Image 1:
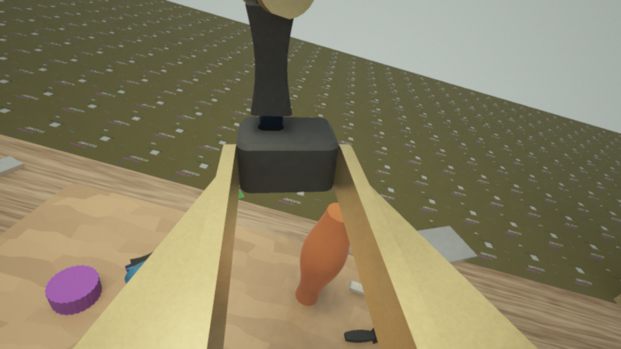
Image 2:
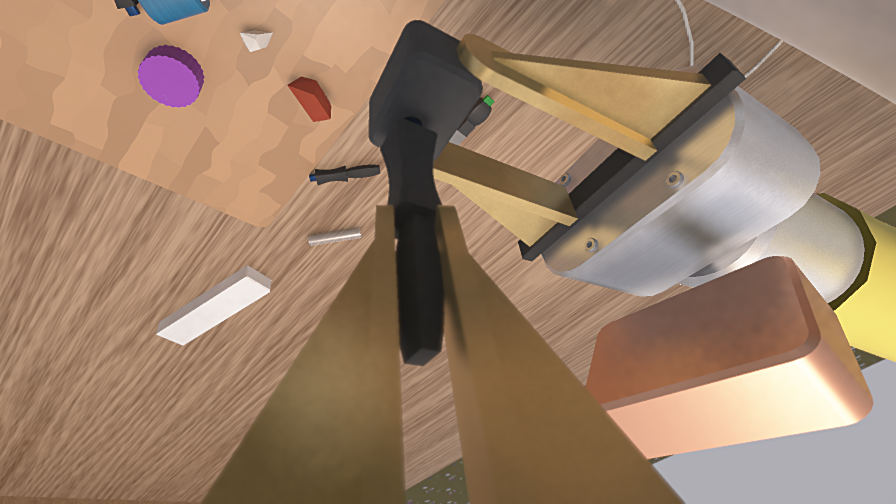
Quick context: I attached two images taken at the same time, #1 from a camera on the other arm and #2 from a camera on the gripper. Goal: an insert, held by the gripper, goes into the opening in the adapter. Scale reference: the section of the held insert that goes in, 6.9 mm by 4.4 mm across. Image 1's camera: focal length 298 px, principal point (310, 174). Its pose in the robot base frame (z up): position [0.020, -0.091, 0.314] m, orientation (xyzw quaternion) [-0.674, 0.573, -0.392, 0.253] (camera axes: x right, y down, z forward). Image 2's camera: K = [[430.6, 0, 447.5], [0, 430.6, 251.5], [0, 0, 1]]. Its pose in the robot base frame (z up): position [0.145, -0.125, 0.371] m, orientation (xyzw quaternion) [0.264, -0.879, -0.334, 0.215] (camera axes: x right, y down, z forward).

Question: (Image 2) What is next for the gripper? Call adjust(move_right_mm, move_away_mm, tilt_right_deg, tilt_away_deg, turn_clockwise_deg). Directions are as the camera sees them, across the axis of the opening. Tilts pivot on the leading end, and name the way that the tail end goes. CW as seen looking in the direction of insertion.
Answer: adjust(0.3, 0.3, 0, 0, 0)
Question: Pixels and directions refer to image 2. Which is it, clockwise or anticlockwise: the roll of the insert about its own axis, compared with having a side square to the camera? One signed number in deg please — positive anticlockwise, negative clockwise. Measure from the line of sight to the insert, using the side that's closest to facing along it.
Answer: -29.1
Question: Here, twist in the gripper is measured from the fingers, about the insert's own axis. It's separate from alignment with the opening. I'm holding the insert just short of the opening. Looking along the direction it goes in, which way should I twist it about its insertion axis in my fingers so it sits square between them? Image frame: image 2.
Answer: Counterclockwise
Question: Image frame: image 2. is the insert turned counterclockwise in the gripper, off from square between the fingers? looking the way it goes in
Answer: no
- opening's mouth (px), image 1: (270, 126)
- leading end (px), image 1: (271, 125)
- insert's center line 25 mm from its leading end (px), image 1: (270, 36)
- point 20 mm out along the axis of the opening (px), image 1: (270, 57)
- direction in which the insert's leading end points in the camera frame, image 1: [-0.07, 0.81, 0.58]
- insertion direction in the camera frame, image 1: [-0.07, 0.81, 0.58]
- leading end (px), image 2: (407, 128)
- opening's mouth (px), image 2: (409, 129)
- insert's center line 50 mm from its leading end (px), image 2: (418, 297)
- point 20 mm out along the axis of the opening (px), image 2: (412, 184)
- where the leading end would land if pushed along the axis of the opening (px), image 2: (407, 128)
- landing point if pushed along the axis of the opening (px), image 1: (271, 126)
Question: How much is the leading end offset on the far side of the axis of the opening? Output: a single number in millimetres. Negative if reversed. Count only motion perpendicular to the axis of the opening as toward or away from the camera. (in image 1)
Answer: 0
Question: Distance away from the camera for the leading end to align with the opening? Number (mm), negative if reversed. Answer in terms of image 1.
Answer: 0
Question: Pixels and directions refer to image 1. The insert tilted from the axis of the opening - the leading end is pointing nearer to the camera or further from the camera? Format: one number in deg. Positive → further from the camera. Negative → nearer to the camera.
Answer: 0.0
